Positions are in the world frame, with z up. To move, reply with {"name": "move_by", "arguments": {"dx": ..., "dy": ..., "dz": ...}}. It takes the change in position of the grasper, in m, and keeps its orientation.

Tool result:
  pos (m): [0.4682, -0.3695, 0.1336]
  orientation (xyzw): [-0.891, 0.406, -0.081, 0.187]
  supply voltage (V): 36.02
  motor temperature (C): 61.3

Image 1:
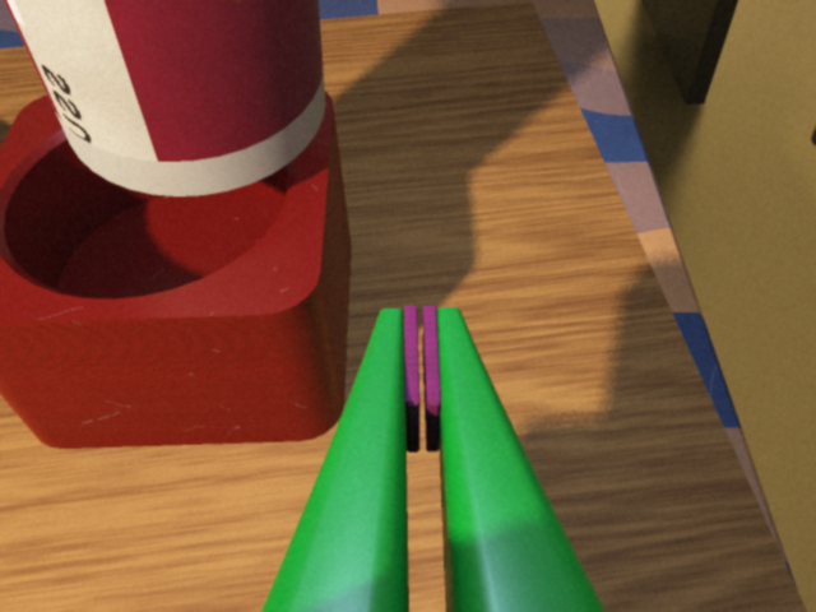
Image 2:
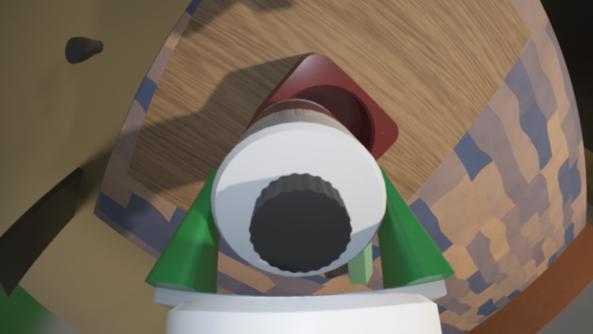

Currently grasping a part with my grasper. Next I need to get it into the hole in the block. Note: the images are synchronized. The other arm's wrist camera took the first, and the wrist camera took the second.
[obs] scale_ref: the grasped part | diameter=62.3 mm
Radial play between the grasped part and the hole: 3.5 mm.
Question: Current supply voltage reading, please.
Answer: 36.02 V
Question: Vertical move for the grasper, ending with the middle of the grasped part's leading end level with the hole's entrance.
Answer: {"name": "move_by", "arguments": {"dx": 0.0000, "dy": 0.0000, "dz": -0.0120}}
